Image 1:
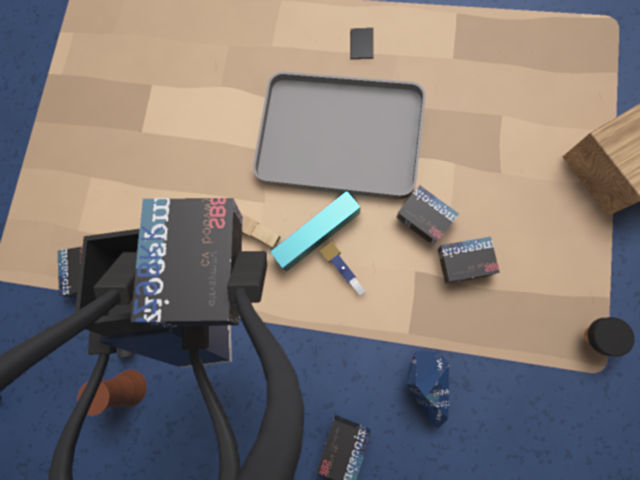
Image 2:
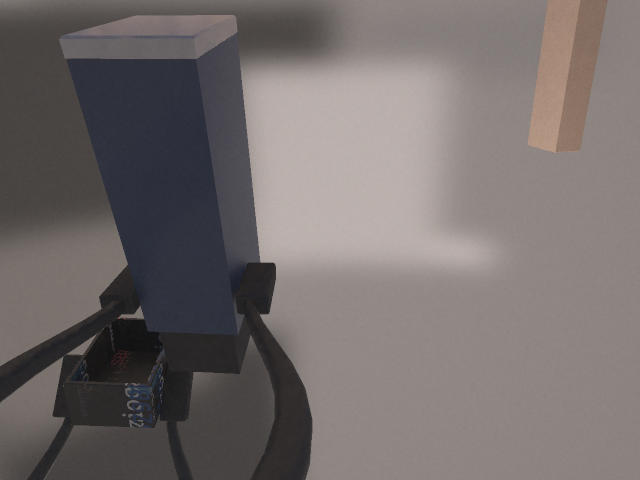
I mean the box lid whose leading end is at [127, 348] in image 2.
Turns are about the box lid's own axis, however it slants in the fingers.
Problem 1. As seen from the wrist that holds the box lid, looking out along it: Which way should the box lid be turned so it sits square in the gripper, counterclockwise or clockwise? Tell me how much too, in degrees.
0°
